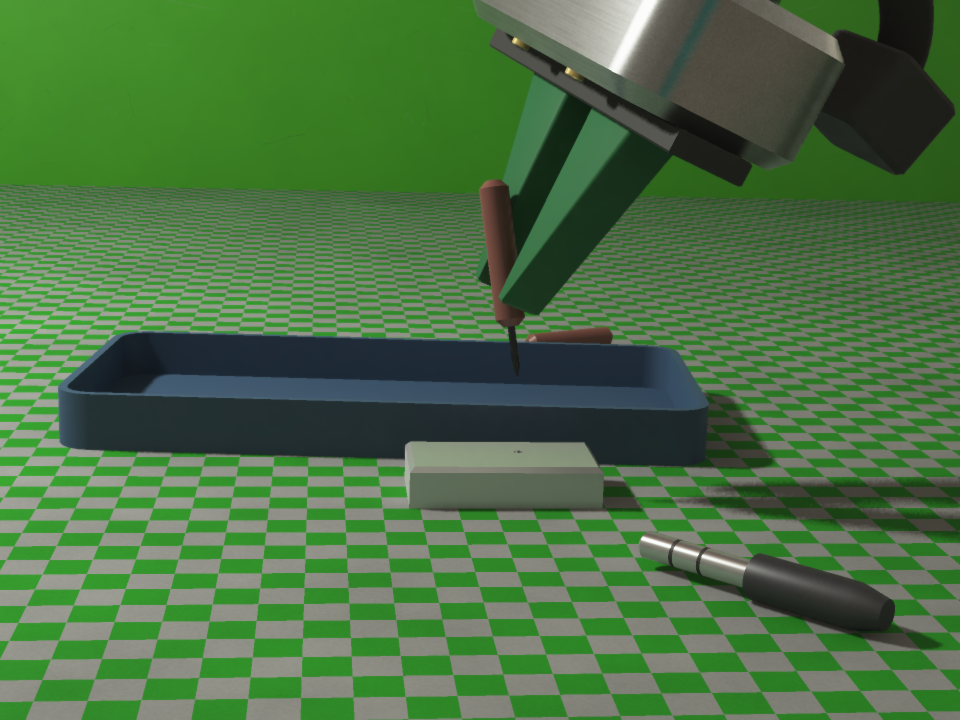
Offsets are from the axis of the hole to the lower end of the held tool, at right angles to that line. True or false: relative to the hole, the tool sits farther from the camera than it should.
False
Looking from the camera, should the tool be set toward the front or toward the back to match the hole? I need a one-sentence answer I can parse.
It should be set toward the back.
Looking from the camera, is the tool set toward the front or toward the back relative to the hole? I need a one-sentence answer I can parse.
It is set toward the front.
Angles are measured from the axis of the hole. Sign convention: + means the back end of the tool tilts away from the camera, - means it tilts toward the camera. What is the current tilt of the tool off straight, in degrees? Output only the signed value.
+12
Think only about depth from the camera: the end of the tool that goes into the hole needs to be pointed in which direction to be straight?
Away from the camera
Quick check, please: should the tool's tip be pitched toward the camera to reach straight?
No
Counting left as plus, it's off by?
1 mm
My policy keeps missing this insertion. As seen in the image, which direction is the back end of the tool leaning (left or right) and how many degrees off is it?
Left, 9 degrees
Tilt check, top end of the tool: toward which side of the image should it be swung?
Right
